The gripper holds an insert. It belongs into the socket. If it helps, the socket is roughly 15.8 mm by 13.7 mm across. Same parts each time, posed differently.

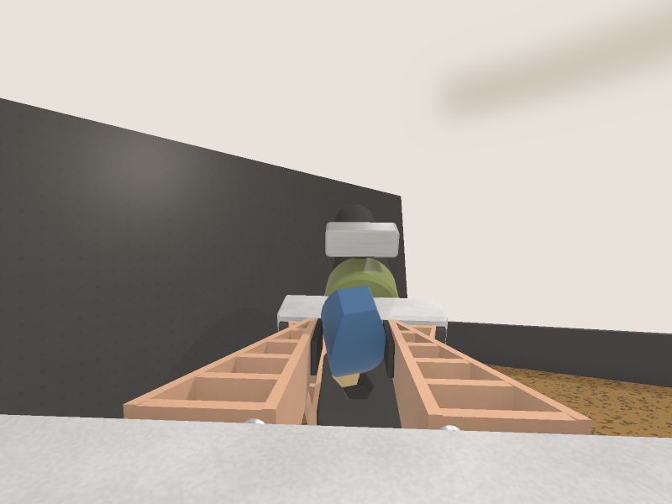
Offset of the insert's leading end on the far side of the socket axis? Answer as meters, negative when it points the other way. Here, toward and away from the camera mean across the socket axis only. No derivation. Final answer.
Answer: -0.0015

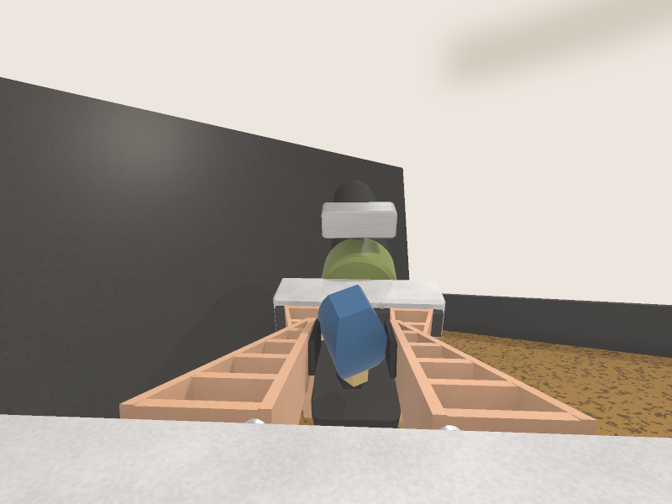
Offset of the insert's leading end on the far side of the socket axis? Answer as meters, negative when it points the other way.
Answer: -0.0029

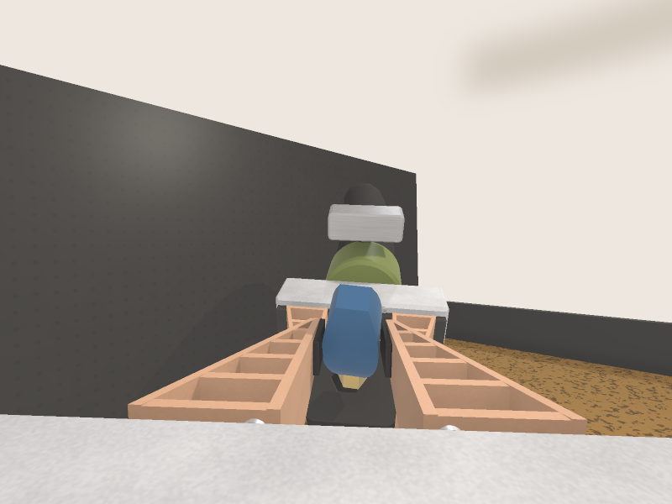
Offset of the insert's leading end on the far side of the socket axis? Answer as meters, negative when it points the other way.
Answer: -0.0029

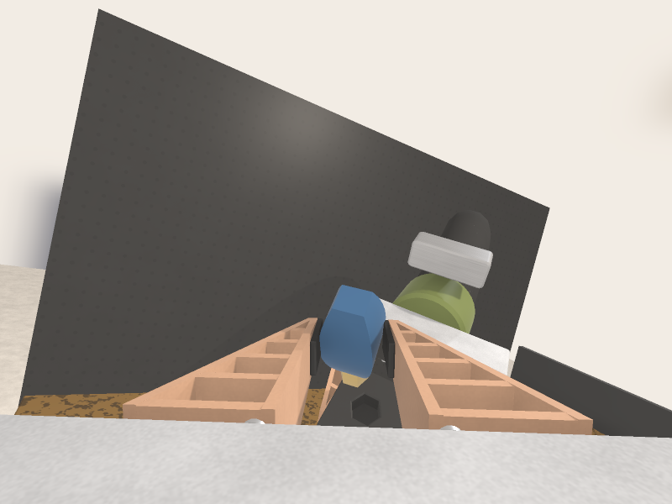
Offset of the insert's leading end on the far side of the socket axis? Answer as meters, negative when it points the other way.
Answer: 0.0048

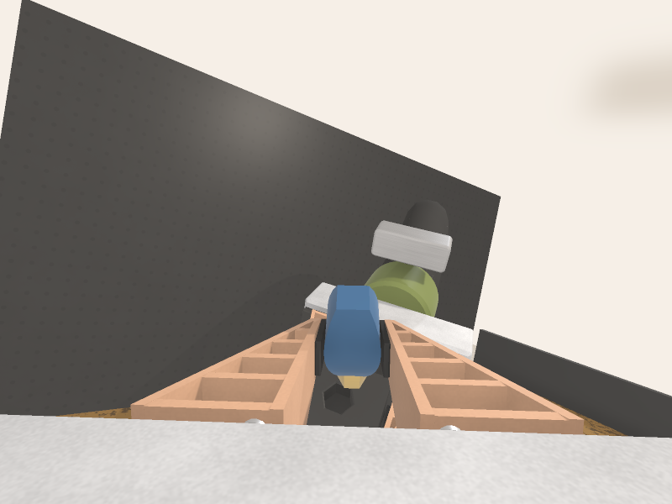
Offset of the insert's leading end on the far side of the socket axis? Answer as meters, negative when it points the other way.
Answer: 0.0017

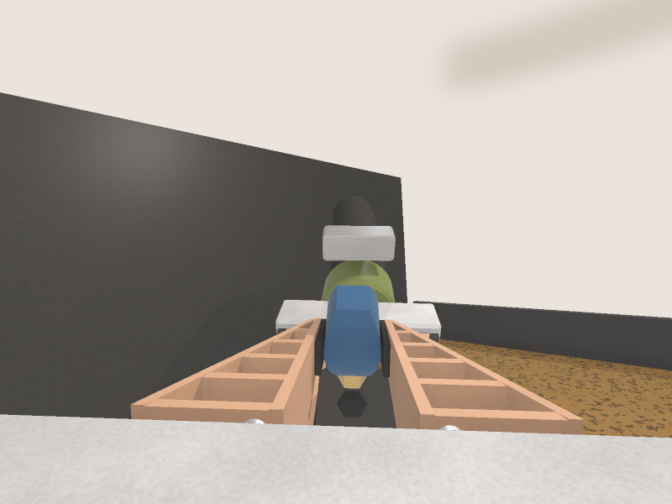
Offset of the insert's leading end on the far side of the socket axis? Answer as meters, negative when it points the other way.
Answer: 0.0000

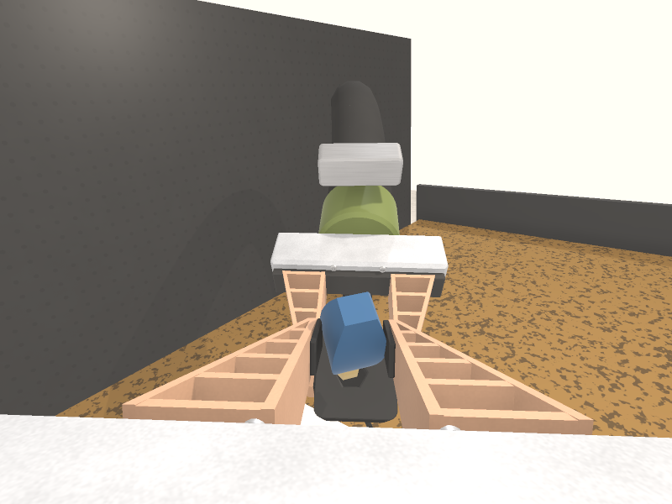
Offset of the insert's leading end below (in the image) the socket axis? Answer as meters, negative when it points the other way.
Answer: -0.0008

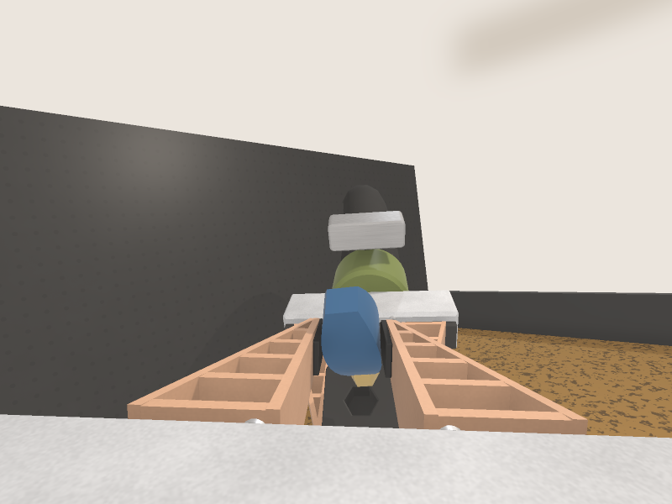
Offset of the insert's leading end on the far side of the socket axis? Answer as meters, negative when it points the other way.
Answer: 0.0061
